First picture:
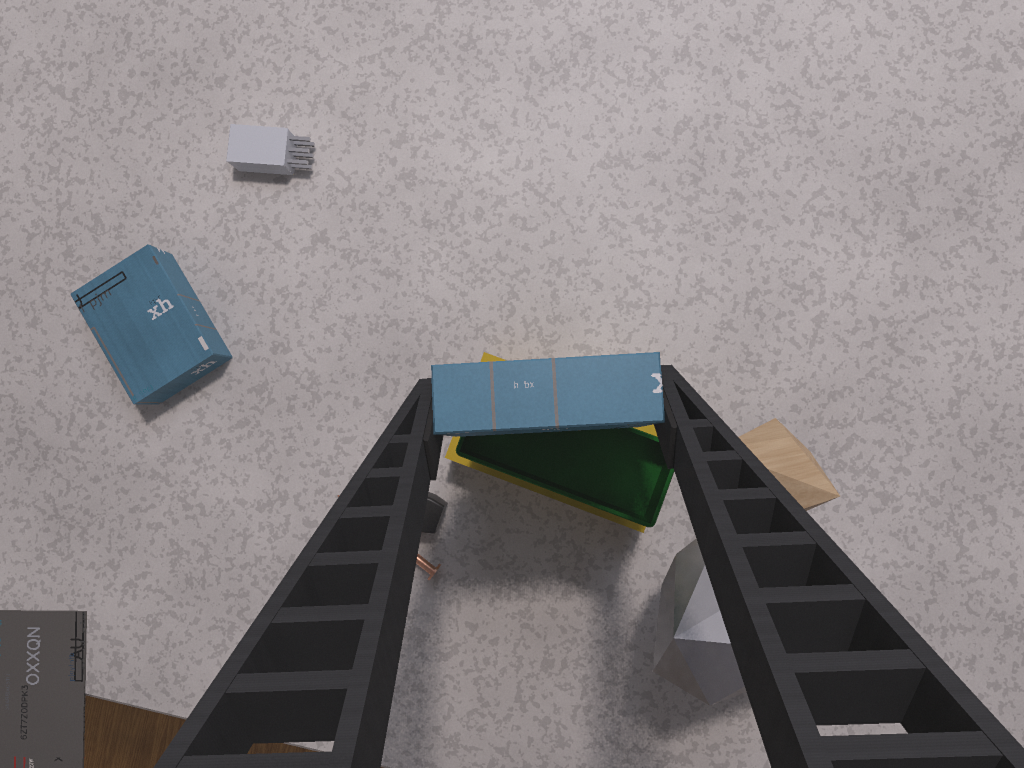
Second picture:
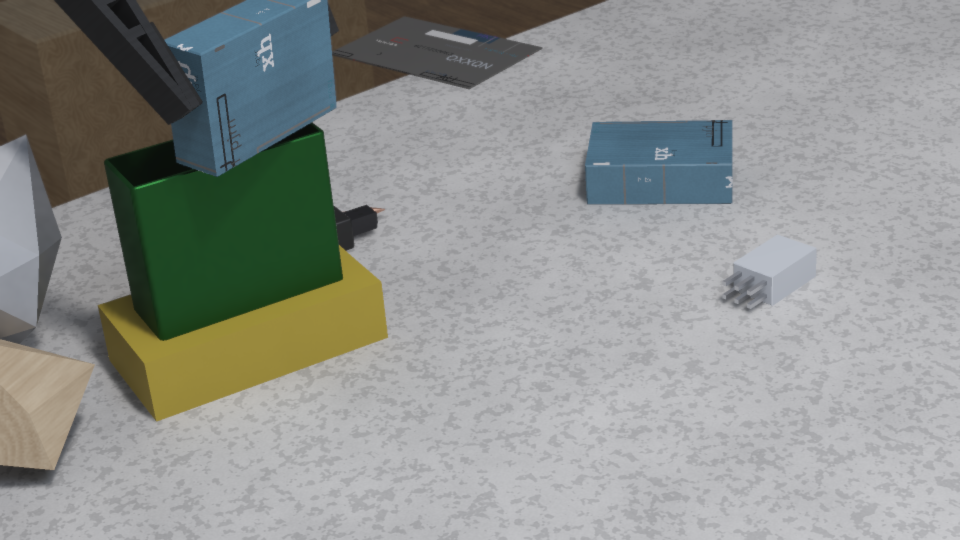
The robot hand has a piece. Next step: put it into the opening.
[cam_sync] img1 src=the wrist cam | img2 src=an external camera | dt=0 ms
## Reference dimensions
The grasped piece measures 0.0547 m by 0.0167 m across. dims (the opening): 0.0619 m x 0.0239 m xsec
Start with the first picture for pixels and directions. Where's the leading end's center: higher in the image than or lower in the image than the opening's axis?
higher
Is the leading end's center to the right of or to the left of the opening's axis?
left
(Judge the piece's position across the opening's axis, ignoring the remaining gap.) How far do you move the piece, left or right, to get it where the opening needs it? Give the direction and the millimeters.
7 mm right
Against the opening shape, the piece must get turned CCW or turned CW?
CW
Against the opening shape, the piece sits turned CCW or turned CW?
CCW
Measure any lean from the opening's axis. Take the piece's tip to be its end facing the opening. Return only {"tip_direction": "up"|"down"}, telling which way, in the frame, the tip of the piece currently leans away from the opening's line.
{"tip_direction": "down"}
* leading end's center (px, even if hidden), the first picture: (545, 404)
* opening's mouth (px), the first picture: (567, 450)
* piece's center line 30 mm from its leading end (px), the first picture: (546, 396)
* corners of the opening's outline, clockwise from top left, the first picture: (486, 378), (677, 449), (650, 523), (459, 451)
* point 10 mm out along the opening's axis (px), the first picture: (568, 452)
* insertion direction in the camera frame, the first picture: [0.05, 0.04, 1.00]
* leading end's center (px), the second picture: (259, 135)
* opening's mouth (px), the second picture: (214, 145)
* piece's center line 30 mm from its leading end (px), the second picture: (248, 46)
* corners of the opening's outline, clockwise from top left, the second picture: (107, 159), (288, 107), (319, 131), (133, 186)
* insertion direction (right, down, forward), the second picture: [0.07, 0.87, 0.49]
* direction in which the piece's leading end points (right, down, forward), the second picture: [0.03, 0.85, 0.52]
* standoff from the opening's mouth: 0.004 m
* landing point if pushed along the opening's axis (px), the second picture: (260, 147)
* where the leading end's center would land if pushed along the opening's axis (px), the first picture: (545, 404)
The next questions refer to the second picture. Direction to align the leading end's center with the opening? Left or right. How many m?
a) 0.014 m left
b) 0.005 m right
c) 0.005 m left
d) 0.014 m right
a
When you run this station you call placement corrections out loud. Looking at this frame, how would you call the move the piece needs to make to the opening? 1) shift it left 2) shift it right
1
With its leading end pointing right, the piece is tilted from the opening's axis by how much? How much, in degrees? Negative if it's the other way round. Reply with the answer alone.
-1.9
